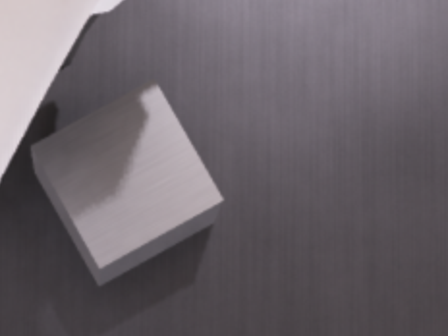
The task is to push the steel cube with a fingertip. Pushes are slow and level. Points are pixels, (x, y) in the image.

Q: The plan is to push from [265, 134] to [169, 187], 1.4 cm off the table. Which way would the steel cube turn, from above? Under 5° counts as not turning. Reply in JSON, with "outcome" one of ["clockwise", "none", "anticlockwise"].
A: {"outcome": "clockwise"}
